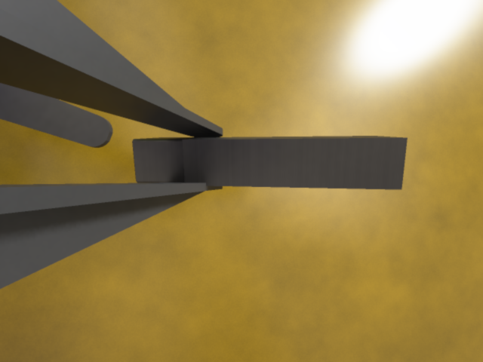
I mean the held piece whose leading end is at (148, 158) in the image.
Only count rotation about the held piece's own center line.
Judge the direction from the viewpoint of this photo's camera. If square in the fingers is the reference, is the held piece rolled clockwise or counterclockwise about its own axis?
counterclockwise
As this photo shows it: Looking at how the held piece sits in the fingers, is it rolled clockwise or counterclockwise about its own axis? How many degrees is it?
counterclockwise, 11°
